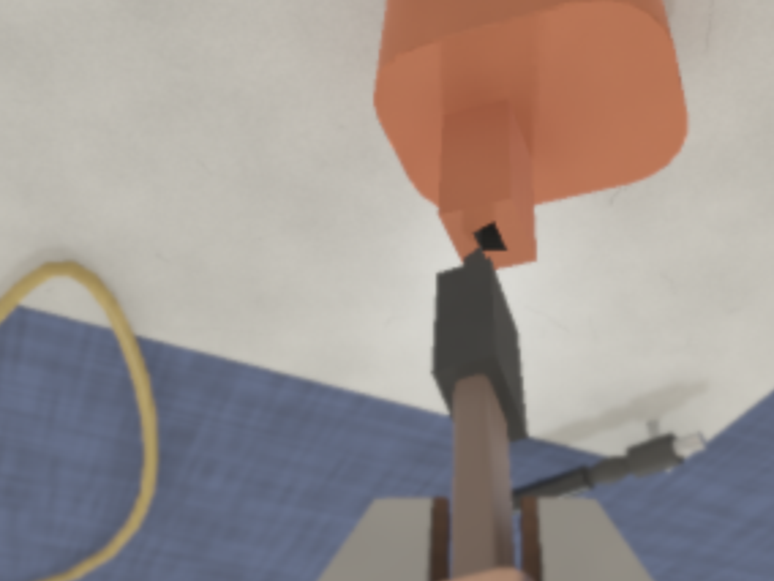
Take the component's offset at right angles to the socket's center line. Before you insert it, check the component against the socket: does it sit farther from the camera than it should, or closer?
Farther
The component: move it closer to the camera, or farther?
Closer
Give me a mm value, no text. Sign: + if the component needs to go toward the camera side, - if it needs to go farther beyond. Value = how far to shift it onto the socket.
2
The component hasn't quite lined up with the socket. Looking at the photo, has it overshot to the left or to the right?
It has overshot to the left.
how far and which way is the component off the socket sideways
1 mm left
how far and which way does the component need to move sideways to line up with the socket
1 mm right
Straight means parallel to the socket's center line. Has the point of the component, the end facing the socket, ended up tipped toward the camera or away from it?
Away from it
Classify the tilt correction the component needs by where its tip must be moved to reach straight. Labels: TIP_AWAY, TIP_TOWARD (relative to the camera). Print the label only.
TIP_TOWARD
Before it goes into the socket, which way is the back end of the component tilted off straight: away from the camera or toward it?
The back end is tilted 19° toward the camera.
